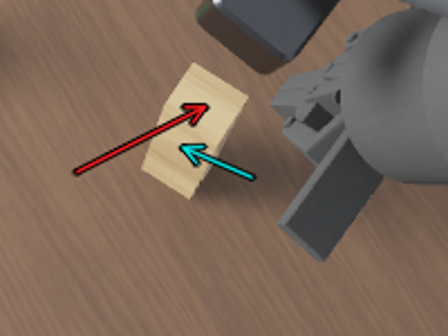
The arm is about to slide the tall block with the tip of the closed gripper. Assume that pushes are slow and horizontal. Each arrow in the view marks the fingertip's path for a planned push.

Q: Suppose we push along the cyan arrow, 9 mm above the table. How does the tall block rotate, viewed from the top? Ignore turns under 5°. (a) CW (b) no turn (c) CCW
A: c
